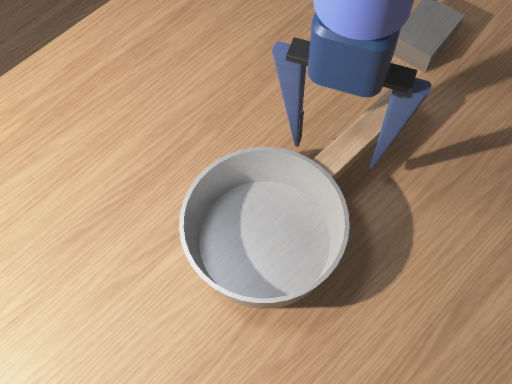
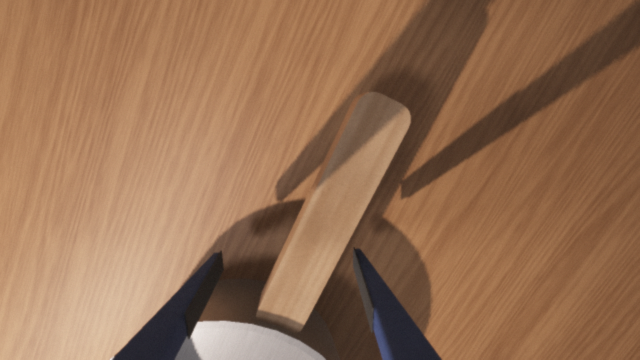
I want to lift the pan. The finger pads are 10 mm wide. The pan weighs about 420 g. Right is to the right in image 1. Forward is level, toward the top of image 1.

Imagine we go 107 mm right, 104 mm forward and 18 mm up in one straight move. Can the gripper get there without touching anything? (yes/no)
yes
